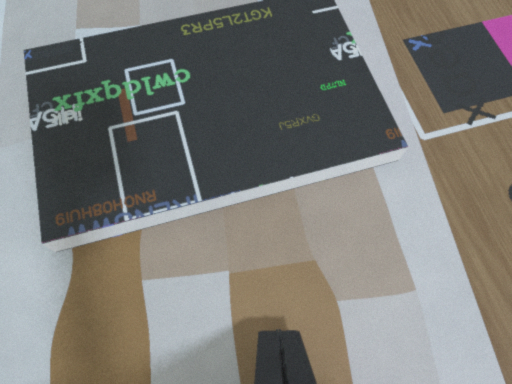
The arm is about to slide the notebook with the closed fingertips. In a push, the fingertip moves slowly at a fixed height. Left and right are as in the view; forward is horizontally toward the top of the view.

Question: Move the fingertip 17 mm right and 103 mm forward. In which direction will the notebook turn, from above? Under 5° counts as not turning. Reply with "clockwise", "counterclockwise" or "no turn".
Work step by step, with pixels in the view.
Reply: The push goes from [278, 336] to [310, 96].
In the view, it goes mostly up.
The center of mass is at [207, 104].
The push's line passes right of the center of mass.
Pushing up, right of the center of mass, turns it counterclockwise.
Answer: counterclockwise
